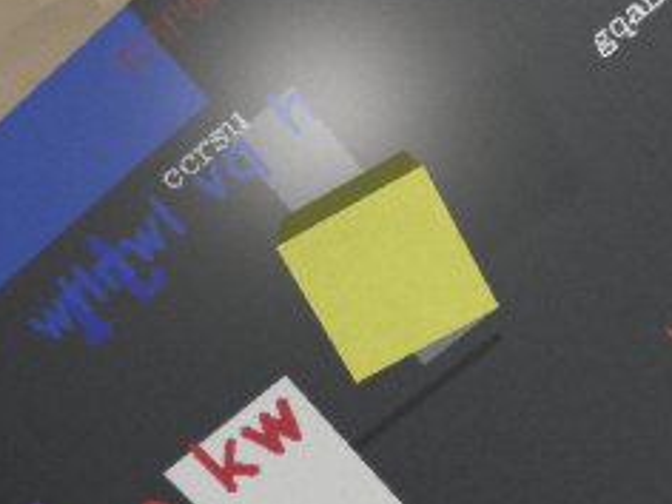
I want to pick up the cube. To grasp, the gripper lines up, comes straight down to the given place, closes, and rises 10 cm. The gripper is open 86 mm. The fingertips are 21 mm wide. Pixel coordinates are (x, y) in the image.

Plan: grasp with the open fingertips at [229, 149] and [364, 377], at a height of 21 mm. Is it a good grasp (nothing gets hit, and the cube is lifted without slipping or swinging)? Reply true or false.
true
